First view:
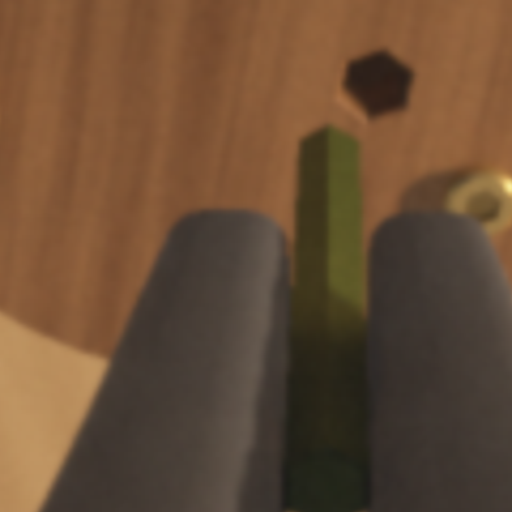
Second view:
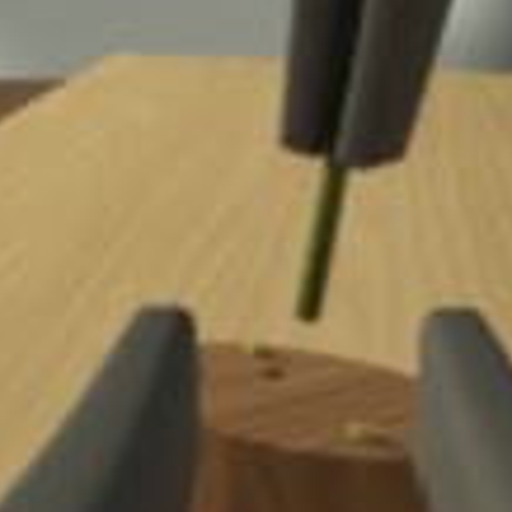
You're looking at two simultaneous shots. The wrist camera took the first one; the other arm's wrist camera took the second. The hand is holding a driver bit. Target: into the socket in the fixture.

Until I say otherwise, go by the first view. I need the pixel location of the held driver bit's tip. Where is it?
(329, 155)
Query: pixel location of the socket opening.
(375, 85)
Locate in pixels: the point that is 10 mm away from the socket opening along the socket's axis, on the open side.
(388, 153)
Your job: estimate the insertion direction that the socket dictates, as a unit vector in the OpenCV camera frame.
[-0.09, -0.47, 0.88]
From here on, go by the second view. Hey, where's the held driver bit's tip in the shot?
(306, 319)
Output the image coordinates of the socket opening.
(276, 373)
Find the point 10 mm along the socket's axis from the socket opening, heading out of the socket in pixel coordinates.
(286, 314)
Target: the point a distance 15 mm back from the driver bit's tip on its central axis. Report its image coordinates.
(324, 229)
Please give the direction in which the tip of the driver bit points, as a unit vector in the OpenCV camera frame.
[-0.19, 0.93, 0.31]
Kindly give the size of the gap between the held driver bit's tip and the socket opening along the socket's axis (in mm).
10 mm
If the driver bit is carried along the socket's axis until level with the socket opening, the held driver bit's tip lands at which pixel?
(296, 379)
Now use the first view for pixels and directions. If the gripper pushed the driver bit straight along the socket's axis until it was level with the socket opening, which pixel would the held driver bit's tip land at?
(319, 86)
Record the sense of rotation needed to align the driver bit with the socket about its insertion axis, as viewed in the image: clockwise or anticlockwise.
clockwise
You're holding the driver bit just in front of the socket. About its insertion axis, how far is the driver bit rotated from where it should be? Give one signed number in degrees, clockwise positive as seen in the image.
-10.7°
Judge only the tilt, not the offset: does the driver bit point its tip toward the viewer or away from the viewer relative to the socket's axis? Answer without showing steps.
Away
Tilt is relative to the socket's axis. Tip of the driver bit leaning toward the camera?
No
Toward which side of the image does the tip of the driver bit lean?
Right
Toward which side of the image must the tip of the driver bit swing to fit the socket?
Left
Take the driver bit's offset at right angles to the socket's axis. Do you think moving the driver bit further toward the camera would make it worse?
Yes
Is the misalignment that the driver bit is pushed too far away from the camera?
No
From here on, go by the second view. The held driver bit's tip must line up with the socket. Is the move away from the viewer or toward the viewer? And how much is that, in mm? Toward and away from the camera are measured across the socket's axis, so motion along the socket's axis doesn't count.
Away, 1 mm
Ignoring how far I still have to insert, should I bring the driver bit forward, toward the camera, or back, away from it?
I should bring it back.
